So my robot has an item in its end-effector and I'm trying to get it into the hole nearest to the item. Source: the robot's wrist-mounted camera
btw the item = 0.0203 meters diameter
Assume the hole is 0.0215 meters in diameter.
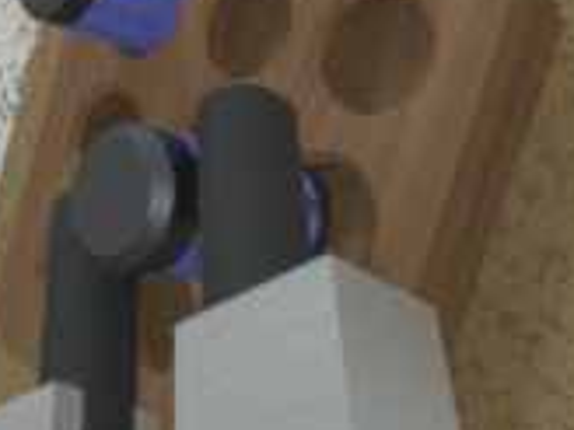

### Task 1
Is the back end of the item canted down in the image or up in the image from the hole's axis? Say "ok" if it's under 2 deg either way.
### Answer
ok
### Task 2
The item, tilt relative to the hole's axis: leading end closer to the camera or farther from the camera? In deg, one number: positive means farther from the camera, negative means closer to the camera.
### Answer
0
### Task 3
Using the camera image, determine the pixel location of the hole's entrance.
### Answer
(314, 222)
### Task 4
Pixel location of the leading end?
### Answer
(288, 222)
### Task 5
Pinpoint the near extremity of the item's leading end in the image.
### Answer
(328, 228)
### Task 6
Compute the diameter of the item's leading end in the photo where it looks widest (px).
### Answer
99
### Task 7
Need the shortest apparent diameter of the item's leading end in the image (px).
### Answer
79
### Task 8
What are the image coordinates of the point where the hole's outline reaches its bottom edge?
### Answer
(304, 285)
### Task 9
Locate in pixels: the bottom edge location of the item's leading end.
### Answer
(280, 271)
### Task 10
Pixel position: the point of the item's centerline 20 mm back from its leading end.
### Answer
(204, 209)
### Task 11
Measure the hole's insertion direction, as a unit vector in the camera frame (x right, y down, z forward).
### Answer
[0.71, 0.13, 0.70]
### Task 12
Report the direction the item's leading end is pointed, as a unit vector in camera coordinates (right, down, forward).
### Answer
[0.71, 0.13, 0.70]
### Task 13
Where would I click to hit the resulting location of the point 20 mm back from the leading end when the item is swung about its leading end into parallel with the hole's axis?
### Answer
(204, 209)
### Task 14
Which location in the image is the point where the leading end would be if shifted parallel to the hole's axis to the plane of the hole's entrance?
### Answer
(314, 226)
